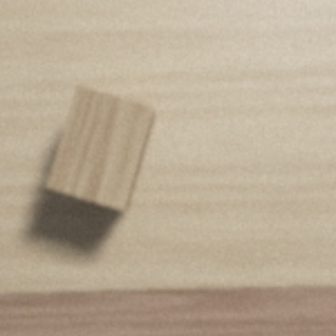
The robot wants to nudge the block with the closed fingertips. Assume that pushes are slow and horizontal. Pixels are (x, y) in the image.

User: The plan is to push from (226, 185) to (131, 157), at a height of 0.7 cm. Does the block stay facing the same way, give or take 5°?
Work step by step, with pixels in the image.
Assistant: In the image, it goes mostly left.
The center of mass is at (104, 149).
The push's line passes through the center of mass.
Pushing left, through the center of mass, slides it with almost no turn.
Answer: Yes.
